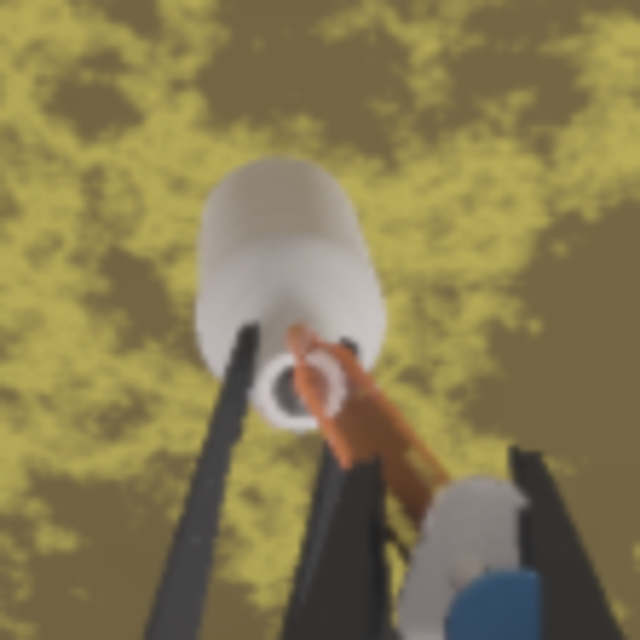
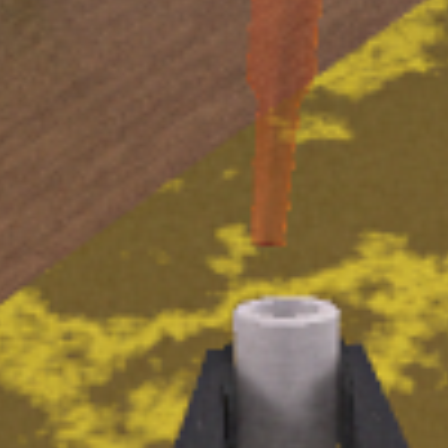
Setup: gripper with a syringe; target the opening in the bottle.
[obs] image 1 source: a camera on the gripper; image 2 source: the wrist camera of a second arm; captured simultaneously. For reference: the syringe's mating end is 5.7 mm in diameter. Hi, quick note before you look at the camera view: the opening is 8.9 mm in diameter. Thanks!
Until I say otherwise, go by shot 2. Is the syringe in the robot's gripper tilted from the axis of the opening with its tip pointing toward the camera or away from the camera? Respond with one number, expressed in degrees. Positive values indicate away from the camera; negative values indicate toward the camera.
-5.3

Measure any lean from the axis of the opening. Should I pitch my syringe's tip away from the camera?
Yes.
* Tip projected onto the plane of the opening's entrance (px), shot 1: (298, 324)

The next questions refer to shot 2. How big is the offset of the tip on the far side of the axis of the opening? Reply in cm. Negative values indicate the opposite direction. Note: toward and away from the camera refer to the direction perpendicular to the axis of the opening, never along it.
1.0

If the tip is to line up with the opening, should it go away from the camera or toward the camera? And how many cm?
Toward, 1.0 cm
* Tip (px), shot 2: (267, 244)
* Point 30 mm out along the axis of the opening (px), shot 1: (311, 463)
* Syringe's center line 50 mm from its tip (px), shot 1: (367, 432)
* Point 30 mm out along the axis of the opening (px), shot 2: (281, 72)
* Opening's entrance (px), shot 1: (301, 390)
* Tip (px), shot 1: (300, 337)
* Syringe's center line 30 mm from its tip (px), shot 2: (284, 20)
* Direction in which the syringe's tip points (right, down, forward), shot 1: [-0.17, -0.31, 0.94]
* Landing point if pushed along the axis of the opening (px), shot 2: (267, 290)
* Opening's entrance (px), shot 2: (286, 308)

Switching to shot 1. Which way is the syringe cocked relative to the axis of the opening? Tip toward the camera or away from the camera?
Away

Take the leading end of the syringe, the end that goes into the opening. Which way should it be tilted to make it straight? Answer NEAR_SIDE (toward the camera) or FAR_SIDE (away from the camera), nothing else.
NEAR_SIDE
